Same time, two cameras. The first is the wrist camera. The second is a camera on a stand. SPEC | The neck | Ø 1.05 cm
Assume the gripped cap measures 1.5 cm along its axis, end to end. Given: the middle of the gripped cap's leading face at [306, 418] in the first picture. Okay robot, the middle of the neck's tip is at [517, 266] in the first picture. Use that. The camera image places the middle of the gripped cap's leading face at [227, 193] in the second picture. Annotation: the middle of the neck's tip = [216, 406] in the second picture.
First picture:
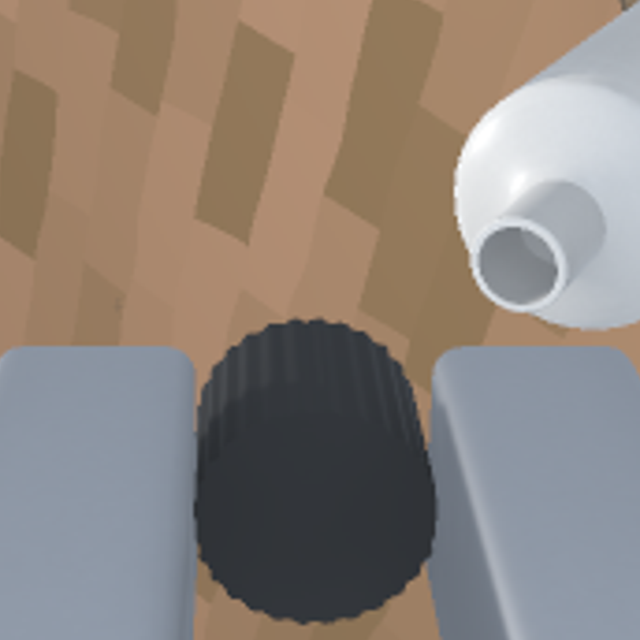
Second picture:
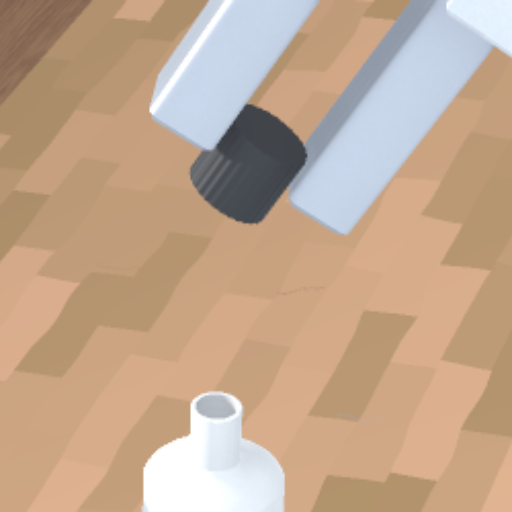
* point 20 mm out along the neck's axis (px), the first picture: [439, 342]
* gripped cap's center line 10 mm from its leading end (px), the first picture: [312, 482]
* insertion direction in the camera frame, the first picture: [0.50, -0.38, 0.78]
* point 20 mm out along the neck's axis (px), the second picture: [219, 324]
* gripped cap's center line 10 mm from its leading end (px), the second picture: [255, 154]
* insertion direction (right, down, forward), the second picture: [-0.10, 0.77, 0.63]
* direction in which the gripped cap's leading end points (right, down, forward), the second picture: [-0.58, 0.65, 0.49]
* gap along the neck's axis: 46.7 mm
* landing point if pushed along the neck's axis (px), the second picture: [220, 391]
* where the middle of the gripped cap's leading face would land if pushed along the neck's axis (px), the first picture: [523, 219]
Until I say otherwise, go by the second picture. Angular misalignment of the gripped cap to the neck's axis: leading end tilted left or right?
left
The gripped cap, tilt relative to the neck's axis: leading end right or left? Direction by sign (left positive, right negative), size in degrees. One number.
30
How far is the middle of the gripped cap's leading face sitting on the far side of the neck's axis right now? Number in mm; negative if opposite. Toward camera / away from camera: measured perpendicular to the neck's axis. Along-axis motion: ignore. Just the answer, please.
5.2
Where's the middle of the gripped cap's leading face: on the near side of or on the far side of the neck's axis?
far side
